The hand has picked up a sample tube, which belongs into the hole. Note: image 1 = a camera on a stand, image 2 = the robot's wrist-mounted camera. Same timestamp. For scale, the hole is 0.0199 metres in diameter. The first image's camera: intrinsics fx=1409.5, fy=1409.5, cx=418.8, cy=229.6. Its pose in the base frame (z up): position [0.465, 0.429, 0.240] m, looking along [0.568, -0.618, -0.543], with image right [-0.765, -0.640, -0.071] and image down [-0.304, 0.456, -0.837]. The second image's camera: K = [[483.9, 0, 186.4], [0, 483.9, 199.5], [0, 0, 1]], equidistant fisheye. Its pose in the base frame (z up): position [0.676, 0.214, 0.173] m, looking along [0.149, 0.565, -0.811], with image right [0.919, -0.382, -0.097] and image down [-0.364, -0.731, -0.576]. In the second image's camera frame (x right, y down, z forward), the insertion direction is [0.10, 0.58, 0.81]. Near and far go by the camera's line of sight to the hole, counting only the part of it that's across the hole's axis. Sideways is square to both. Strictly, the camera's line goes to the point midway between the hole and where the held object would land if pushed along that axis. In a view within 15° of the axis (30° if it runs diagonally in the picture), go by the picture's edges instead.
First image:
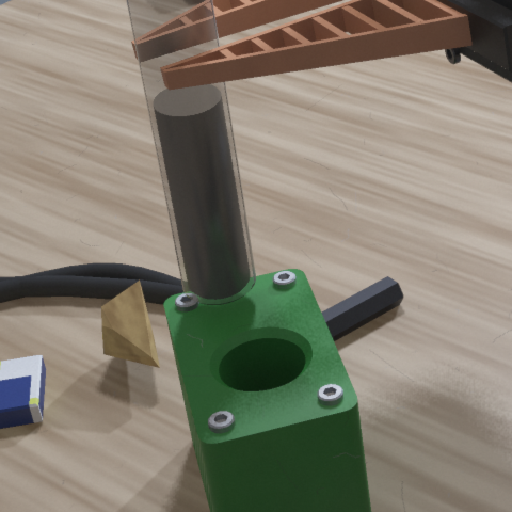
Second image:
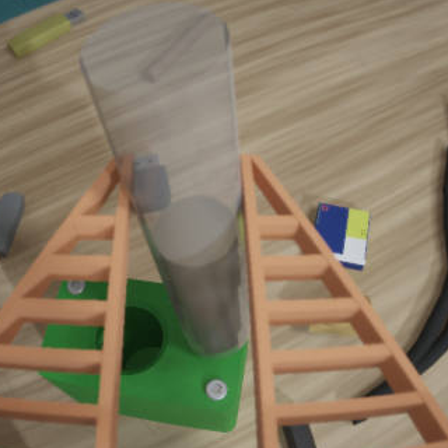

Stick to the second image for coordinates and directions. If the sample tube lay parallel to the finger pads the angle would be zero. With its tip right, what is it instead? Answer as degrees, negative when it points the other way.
8
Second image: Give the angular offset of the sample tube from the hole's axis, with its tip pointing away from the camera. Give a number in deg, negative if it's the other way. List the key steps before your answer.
If it were straight, the sample tube would be seen about 20° from end-on
It's seen about 21° from end-on
Its top leans 21 - 20 = 1° away from the camera, so its tip points toward the camera
Answer: -1
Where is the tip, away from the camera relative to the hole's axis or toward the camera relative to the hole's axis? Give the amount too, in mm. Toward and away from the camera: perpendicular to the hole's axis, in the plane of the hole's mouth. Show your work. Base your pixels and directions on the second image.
The second image: tip at (216, 329), hole at (127, 336)
The first image: tip at (220, 284), hole at (261, 358)
Let g be the gap along the axis, d the offset away from the second image's camera, and s the offset to the right in the second image
s ≈ 23.8 mm
In the second image it looks -11.2 mm out along the axis: 0.39 g + 0.9 d - 0.2 s = -11.2
In the first image it looks 19.0 mm out along the axis: 0.8 g - 0.36 d + 0.49 s = 19.0
Solving: g = 5.0 mm, d = -9.3 mm
Answer: Toward, 9.3 mm
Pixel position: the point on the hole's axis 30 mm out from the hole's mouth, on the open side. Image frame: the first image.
(242, 248)
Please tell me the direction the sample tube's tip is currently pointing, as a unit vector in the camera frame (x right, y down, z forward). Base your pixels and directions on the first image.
[0.06, 0.82, 0.57]
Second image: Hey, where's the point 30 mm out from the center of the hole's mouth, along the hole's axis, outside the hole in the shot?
(101, 292)
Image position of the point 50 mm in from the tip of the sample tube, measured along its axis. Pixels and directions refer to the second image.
(195, 232)
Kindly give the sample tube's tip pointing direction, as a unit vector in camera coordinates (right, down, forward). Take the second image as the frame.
[0.13, 0.58, 0.80]
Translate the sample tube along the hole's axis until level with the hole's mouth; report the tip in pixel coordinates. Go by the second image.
(217, 335)
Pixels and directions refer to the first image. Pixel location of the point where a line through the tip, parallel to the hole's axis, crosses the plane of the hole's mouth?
(223, 302)
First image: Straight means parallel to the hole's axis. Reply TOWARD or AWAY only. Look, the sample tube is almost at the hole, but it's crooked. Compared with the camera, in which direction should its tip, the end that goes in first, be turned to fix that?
TOWARD
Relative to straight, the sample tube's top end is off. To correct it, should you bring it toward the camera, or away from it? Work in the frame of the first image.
away
